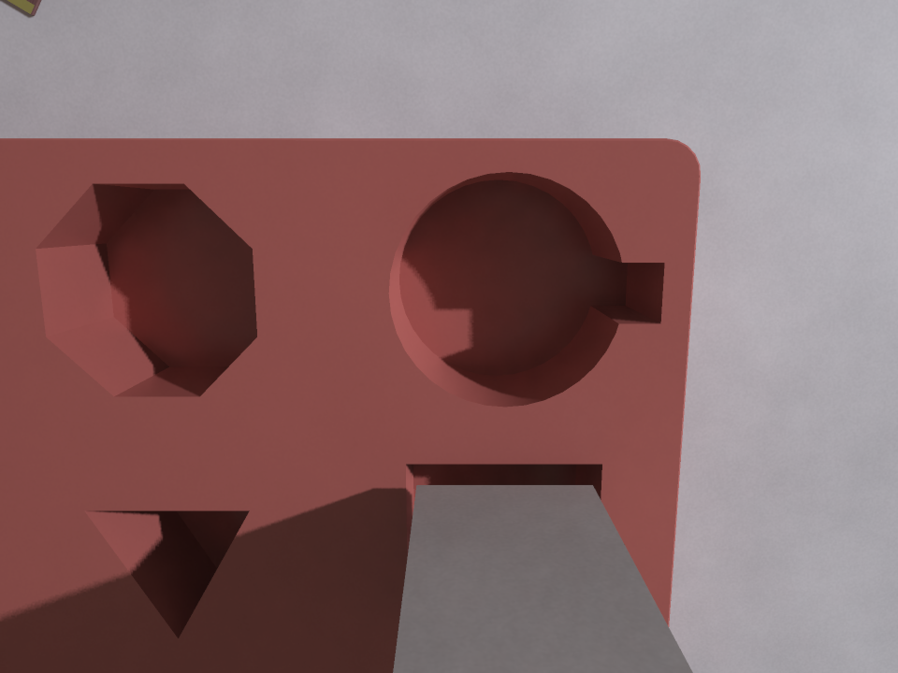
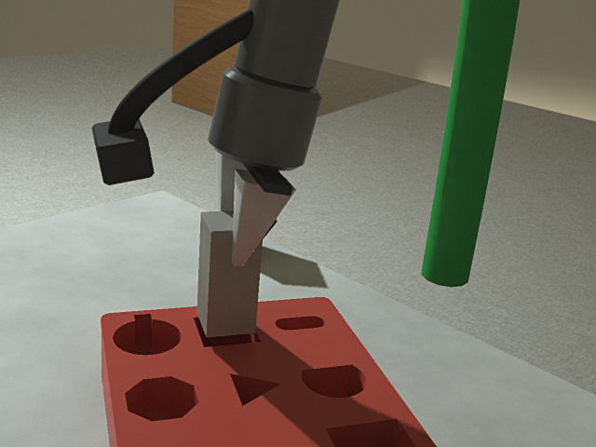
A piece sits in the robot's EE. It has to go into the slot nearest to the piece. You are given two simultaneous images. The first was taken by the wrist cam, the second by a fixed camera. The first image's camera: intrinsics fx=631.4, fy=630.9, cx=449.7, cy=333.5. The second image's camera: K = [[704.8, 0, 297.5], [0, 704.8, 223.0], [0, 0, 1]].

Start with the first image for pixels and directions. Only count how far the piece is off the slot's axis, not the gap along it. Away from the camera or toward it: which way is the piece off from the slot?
toward
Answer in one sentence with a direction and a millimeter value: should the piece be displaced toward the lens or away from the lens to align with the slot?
It should be displaced 1.1 mm away from the lens.
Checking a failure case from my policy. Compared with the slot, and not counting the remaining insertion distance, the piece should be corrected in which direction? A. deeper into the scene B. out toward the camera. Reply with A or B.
A
